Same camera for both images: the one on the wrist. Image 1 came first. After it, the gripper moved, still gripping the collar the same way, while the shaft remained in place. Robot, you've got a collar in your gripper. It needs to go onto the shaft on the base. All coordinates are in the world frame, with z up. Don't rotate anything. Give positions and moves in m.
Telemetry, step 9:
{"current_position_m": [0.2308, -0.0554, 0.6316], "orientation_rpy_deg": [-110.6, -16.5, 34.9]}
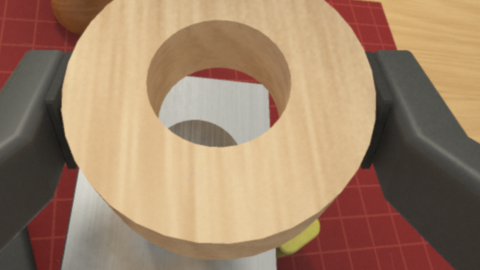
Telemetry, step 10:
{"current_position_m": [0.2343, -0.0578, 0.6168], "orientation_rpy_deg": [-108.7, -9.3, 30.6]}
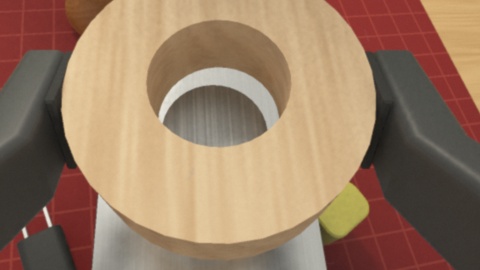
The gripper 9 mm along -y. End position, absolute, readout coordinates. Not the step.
[0.2343, -0.0668, 0.6168]

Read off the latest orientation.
[-108.7, -9.3, 30.6]

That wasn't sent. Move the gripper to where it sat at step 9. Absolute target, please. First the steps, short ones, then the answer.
Now at [0.2343, -0.0578, 0.6168]
Move by [-0.0035, 0.0024, 0.0148]
x: 0.2343 - 0.0035 = 0.2308
y: -0.0578 + 0.0024 = -0.0554
z: 0.6168 + 0.0148 = 0.6316
Final answer: [0.2308, -0.0554, 0.6316]
